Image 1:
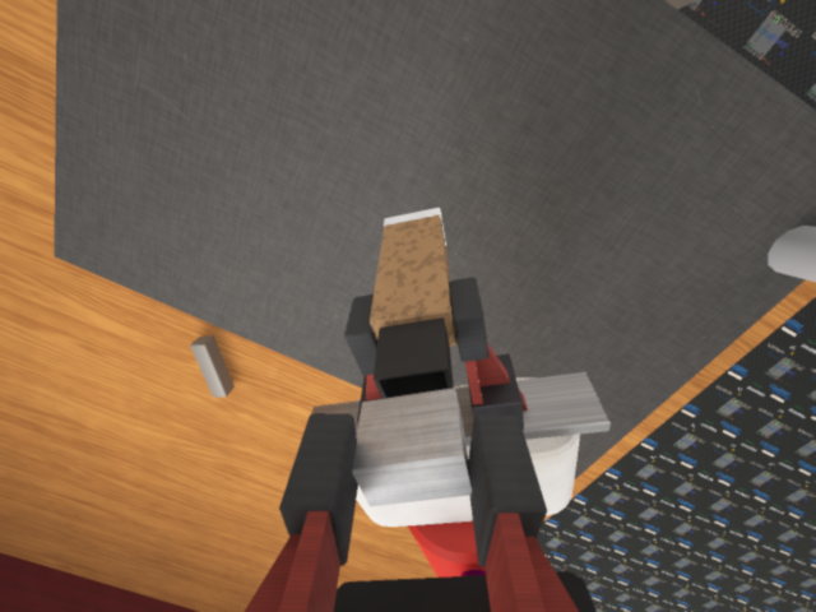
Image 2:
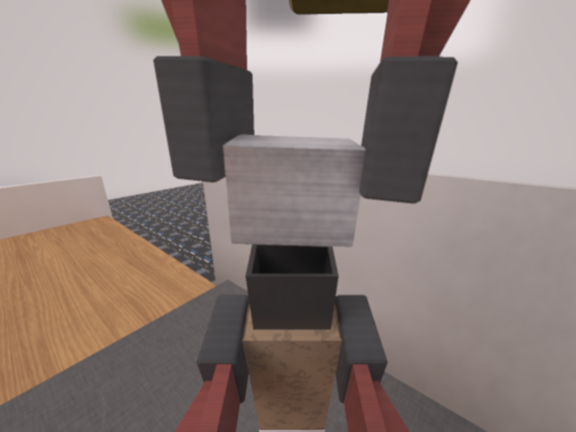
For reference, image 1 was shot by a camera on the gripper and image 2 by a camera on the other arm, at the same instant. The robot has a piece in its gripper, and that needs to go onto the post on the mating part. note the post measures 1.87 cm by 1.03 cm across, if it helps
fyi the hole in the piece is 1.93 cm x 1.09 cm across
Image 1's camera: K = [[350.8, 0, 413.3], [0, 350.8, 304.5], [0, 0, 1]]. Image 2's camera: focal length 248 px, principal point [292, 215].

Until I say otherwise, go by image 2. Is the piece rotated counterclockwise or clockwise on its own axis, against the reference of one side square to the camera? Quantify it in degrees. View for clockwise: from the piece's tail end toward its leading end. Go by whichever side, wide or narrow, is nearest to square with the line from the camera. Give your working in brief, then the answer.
Across its leading end, its midline runs from [238, 227] to [345, 230]
Square to the camera, that would run from [238, 227] to [345, 231]
So it's rolled about 1° counterclockwise
Final answer: 1 degree counterclockwise
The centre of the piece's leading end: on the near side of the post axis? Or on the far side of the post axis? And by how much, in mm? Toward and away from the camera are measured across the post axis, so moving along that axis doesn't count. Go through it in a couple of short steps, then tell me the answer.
Image 2: leading end at [292, 229], post at [292, 258]
Image 1: leading end at [414, 413], post at [414, 386]
Let g be the gap along the axis, d the offset away from image 2's camera, and s the offset to the right in image 2
s ≈ 0.0 mm
In image 2 it looks 5.8 mm out along the axis: 0.73 g + 0.68 d = 5.8
In image 1 it looks 6.1 mm out along the axis: 0.8 g - 0.58 d - 0.13 s = 6.1
Solving: g = 7.8 mm, d = 0.2 mm
Final answer: 0.2 mm to the far side
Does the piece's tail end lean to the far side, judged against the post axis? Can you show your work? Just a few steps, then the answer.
Leading end at [292, 229]
10 mm back along its center line: [293, 180]
If it were straight, that would be at [292, 183]
The difference has a component of 3.5 px to the far side
At about 2.41 px/mm, that's 3.5 / 2.41 = 1.5 mm
Its tail end leans asin(1.5 / 10) = 9° that way, so its leading end points to the near side
Final answer: yes
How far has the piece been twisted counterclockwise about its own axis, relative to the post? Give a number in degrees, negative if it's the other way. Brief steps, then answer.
Across its leading end, its midline runs from [238, 227] to [345, 230]
Matched to the post, that would run from [238, 227] to [345, 230]
So it's rolled about 0°
Final answer: 0
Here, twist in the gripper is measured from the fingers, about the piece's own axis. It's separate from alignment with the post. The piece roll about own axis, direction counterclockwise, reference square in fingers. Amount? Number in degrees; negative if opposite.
+13
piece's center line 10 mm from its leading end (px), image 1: [413, 451]
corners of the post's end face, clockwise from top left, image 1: [373, 379], [448, 368], [454, 394], [384, 402]
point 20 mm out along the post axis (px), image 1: [413, 465]
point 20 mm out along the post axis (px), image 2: [292, 172]
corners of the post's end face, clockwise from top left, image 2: [252, 243], [331, 243], [338, 276], [245, 276]
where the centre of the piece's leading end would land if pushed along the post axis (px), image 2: [292, 257]
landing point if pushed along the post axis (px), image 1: [414, 386]
